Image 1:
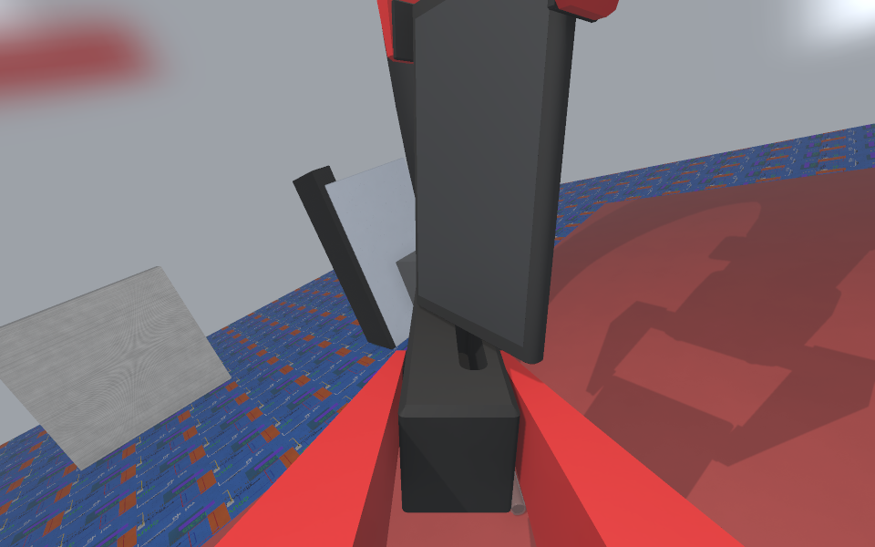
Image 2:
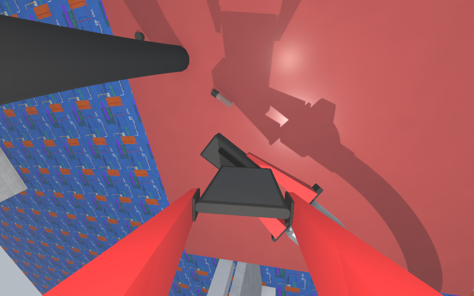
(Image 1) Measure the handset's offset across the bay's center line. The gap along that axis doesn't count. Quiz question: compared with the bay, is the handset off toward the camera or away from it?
Toward it

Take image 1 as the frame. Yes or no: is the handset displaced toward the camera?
Yes

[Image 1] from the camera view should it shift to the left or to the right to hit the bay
to the left

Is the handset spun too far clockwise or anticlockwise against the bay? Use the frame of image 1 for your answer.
anticlockwise

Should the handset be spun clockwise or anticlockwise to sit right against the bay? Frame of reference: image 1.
clockwise

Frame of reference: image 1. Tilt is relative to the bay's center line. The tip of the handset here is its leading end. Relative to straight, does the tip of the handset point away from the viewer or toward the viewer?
toward

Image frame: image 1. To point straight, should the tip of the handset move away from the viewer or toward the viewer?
away

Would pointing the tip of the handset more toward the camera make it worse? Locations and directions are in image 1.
Yes
